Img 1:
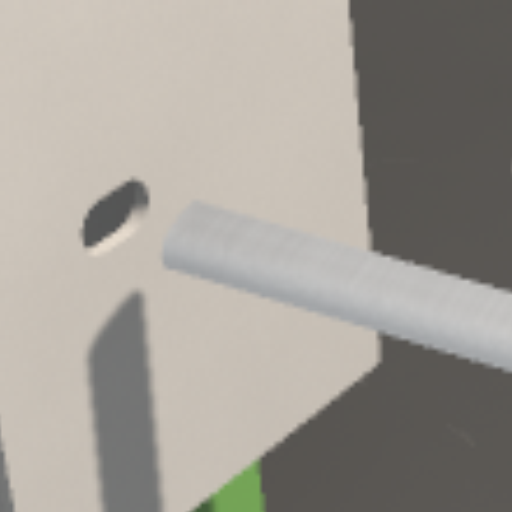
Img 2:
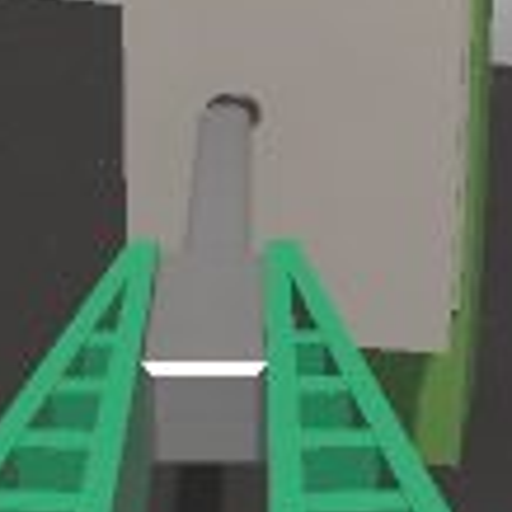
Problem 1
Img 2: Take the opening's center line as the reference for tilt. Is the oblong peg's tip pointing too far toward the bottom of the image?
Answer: No
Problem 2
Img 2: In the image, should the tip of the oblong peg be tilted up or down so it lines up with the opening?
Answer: down
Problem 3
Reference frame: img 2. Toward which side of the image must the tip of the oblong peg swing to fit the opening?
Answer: Right
